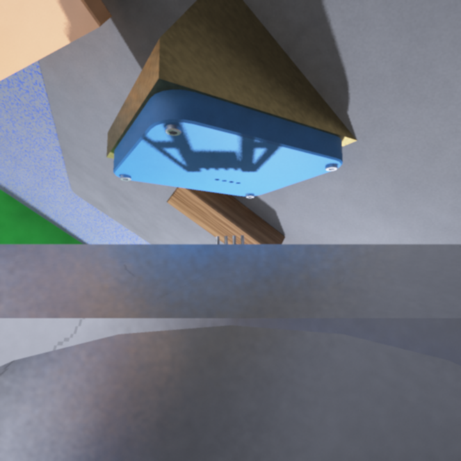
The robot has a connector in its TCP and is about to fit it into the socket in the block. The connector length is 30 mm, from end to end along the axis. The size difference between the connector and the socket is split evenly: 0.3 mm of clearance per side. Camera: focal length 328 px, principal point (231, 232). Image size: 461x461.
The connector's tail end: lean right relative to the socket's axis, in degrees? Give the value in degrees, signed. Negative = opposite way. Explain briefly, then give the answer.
Leading end at (229, 235)
10 mm back along its center line: (231, 259)
If it were straight, that would be at (229, 259)
The difference has a component of 1.1 px right
At about 2.36 px/mm, that's 1.1 / 2.36 = 0.5 mm
Its tail end leans asin(0.5 / 10) = 3° that way, so its leading end points left
Final answer: 3
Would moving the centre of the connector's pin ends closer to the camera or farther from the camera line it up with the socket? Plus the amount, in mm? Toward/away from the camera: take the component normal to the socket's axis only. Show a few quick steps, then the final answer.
Leading end at (229, 235), socket at (227, 181)
Gap along the axis ≈ 23.4 mm
Pushed straight in, it lands at (230, 182)
Its miss has a component of 1.0 px farther from the camera
Scale that way ≈ 0.63 px/mm
Offset = 1.0 / 0.63 = 1.6 mm
Final answer: Closer, 1.6 mm
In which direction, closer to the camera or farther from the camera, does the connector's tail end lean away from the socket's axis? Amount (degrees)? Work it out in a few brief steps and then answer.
If it were straight, the connector would be seen about 84° from end-on
It's seen about 95° from end-on
Its tail end leans 95 - 84 = 11° farther from the camera, so its leading end points closer to the camera
Final answer: Farther, 11°
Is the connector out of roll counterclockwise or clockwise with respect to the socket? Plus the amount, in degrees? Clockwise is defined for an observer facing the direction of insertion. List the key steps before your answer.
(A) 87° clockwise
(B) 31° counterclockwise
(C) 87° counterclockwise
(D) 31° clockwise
Across its leading end, its midline runs from (216, 236) to (243, 235)
Matched to the socket, that would run from (217, 237) to (241, 234)
So it's rolled about 31° counterclockwise
Final answer: B
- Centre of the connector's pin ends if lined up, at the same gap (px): (227, 235)
